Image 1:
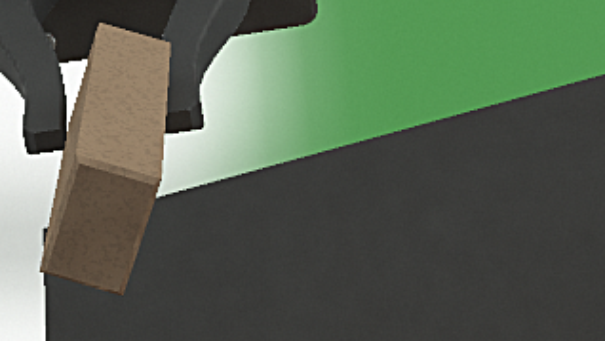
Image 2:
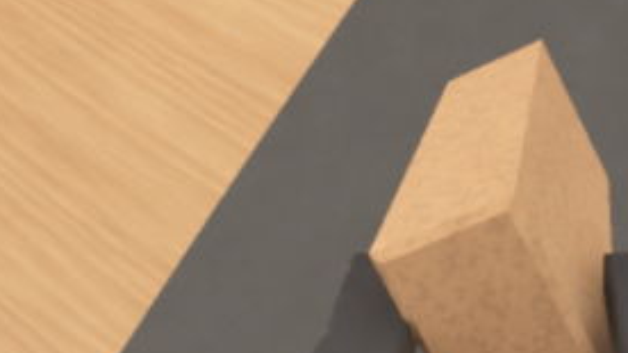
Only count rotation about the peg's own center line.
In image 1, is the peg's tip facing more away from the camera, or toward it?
toward

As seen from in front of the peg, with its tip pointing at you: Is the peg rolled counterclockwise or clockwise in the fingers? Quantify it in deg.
clockwise, 25°
